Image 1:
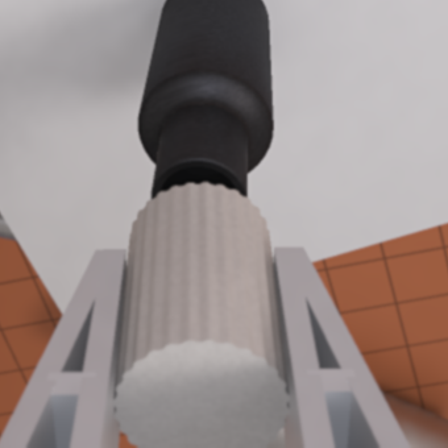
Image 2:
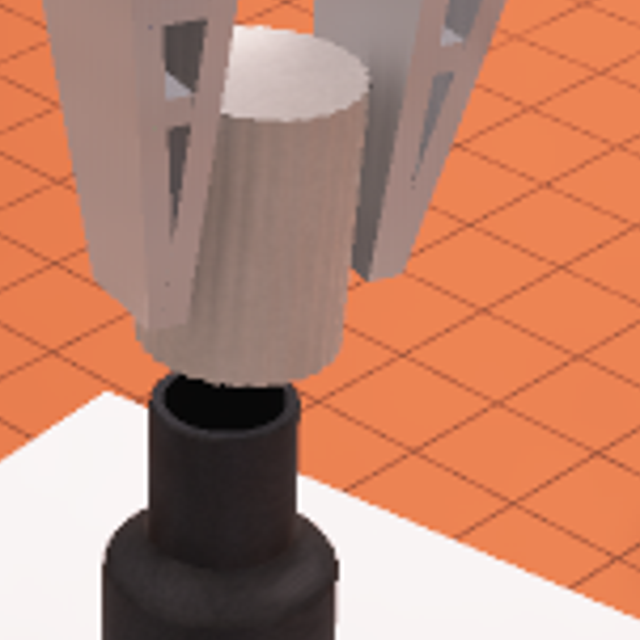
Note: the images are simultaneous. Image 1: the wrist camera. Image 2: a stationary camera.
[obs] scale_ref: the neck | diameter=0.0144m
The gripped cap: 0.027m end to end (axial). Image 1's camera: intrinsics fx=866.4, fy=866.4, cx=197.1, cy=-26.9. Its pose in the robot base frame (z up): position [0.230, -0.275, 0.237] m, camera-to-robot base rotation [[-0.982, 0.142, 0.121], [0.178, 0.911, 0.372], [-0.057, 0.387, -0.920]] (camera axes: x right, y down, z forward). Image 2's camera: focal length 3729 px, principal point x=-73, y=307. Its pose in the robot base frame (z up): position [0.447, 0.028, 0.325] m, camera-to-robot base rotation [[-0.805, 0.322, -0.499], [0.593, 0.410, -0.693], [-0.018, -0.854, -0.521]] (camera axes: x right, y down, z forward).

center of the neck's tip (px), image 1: x=198, y=199
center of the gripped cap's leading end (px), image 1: x=199, y=240
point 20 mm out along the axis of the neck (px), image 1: x=190, y=298
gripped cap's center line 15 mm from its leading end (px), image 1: x=200, y=321
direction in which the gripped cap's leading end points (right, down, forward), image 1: [-0.01, -0.39, 0.92]
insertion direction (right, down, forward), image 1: [0.06, -0.39, 0.92]
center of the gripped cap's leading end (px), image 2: x=237, y=334
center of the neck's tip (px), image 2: x=225, y=398
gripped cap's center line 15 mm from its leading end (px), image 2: x=250, y=193
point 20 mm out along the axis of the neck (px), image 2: x=230, y=217
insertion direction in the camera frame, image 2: [0.02, 0.85, 0.52]
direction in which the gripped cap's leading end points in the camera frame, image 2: [-0.04, 0.87, 0.50]
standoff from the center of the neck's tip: 7.7 mm
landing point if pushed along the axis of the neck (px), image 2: x=235, y=402
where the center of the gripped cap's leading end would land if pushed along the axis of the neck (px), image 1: x=202, y=205
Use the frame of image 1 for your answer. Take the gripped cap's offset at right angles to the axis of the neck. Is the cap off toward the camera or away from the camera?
away from the camera
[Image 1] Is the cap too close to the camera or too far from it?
Too far
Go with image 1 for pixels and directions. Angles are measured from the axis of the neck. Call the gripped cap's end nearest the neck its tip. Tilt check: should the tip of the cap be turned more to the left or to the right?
right
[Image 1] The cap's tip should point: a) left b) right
b
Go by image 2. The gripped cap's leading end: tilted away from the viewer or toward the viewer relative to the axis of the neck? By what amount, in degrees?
2 degrees toward
